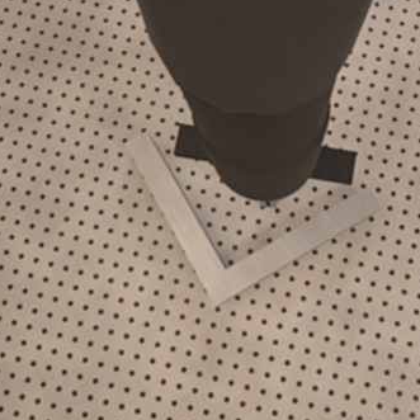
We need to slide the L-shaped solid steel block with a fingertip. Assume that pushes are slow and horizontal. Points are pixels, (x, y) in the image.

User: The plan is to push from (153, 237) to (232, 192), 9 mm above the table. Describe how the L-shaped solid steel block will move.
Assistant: It slides, and turns clockwise by about 25° (seen from above).
